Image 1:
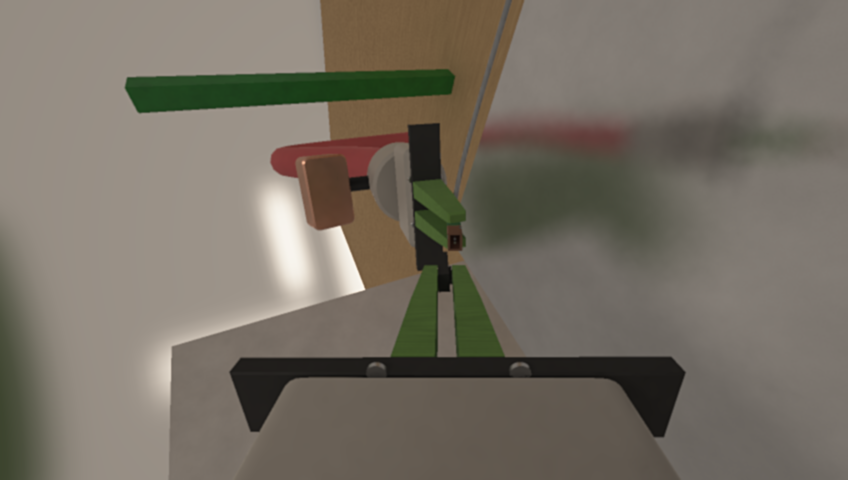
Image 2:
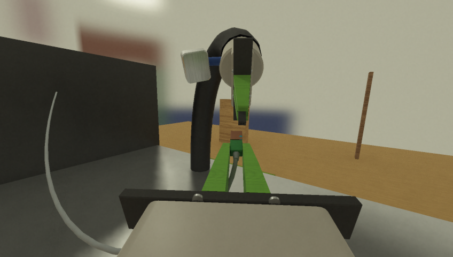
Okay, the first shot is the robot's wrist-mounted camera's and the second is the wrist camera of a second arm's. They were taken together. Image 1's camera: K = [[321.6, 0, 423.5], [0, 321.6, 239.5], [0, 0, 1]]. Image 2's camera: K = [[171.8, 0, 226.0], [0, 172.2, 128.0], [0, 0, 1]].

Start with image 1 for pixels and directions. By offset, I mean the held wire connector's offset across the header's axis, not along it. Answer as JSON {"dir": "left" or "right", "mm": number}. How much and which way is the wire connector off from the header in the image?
{"dir": "left", "mm": 6.3}
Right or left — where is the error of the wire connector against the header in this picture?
Left
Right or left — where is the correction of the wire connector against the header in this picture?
Right
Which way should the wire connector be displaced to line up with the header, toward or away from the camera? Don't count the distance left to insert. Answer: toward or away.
toward
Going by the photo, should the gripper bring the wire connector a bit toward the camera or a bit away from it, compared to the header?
A bit toward the camera, 4.9 mm.
